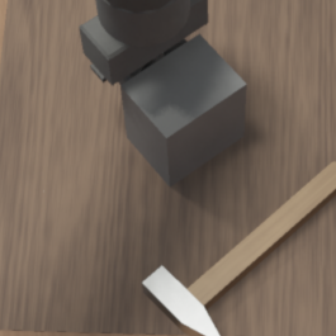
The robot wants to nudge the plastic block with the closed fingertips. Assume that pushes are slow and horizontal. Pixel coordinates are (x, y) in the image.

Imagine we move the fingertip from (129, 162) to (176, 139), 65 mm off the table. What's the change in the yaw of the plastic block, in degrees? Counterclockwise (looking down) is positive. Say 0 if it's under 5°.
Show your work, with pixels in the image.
In the image, it goes mostly right.
The center of mass is at (184, 111). Projected to the push's height, it's at (183, 94).
The push's line passes below the center of mass.
Pushing right, below the center of mass, turns it counterclockwise.
Answer: 13
